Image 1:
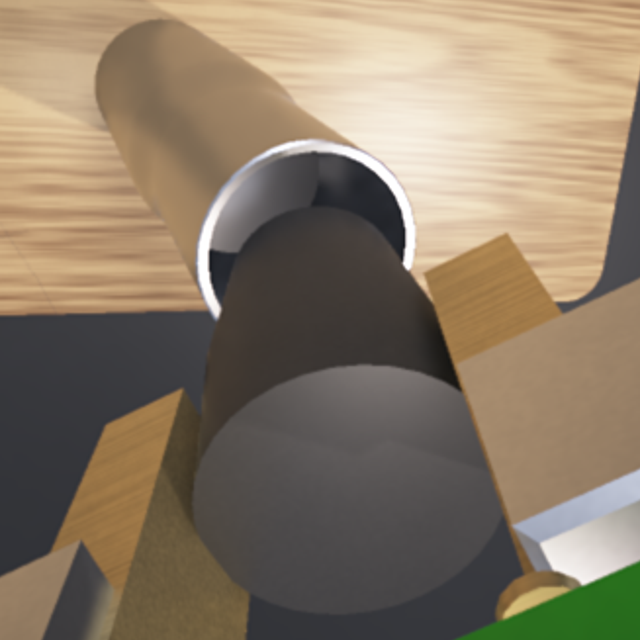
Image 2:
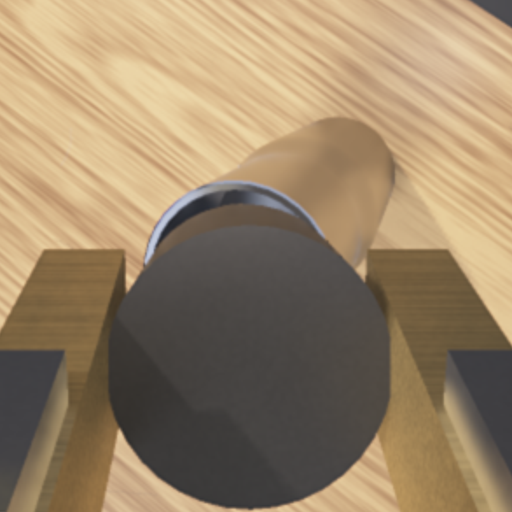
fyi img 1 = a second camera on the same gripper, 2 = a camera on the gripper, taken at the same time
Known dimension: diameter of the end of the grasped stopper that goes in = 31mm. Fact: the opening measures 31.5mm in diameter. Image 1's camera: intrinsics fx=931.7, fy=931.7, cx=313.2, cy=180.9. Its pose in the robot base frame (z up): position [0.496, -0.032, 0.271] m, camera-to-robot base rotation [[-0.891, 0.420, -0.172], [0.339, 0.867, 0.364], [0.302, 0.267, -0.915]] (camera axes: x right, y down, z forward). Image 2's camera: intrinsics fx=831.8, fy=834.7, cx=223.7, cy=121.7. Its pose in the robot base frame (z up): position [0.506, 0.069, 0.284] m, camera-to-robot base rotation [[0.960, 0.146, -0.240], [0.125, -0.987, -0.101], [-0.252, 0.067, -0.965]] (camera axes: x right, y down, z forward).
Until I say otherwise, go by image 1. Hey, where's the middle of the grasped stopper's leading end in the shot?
(314, 281)
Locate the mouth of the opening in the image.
(310, 252)
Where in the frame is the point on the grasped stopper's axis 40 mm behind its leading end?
(348, 469)
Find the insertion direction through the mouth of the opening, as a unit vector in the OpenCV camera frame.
[-0.30, -0.27, 0.92]
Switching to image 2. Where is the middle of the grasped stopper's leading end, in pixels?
(241, 276)
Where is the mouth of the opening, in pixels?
(236, 280)
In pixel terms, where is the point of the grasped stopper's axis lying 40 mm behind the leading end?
(248, 356)
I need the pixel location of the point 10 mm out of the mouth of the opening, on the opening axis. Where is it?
(221, 295)
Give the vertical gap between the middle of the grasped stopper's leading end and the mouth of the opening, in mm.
4.8 mm
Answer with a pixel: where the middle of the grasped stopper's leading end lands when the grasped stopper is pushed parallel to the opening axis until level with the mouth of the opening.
(247, 269)
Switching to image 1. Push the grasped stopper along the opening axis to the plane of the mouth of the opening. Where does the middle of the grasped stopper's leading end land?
(305, 270)
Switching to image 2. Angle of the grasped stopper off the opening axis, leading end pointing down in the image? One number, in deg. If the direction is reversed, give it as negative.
1
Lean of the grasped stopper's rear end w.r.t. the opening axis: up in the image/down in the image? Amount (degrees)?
up, 1°
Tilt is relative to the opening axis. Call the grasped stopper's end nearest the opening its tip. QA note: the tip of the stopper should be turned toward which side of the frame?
Right
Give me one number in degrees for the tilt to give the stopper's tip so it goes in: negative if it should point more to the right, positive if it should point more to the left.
-15°
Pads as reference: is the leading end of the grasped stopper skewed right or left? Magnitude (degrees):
0°
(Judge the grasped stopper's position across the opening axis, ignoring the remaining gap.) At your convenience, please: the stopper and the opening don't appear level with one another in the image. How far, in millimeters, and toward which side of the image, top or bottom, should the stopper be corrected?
Toward the bottom, 1.9 mm
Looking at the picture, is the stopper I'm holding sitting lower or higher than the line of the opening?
higher
